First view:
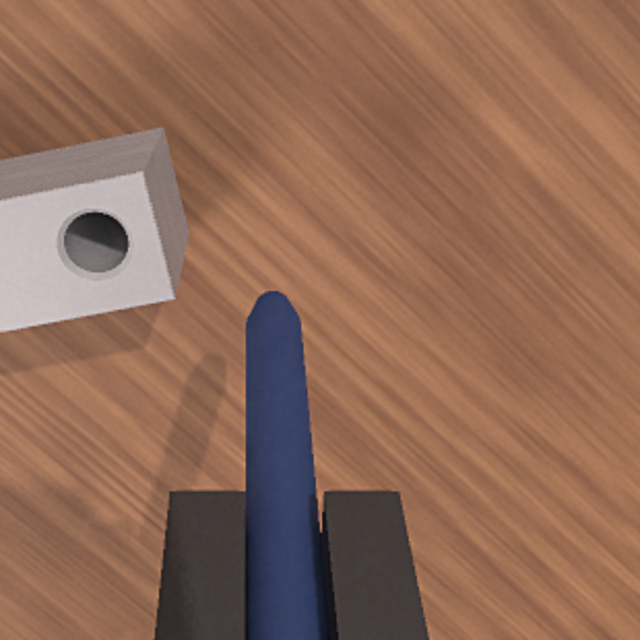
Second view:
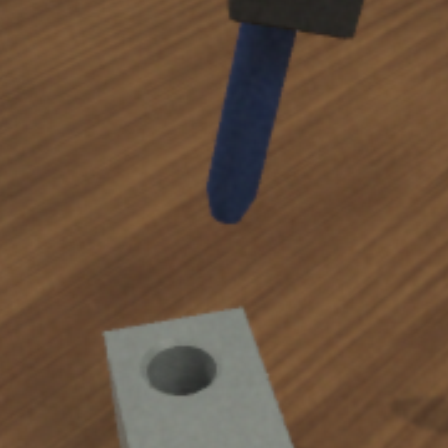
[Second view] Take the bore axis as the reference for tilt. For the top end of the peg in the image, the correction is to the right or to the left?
left
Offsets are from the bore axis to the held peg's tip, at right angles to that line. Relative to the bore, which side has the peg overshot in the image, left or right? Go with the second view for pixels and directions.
Right
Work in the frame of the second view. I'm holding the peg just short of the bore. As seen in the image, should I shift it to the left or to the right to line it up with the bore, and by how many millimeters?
To the left, 10.7 mm
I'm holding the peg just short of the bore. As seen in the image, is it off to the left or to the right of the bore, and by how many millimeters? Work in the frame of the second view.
To the right, 10.7 mm
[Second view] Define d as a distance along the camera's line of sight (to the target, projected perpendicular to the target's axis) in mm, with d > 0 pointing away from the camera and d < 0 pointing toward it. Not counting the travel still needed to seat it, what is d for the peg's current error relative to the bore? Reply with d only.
36.5
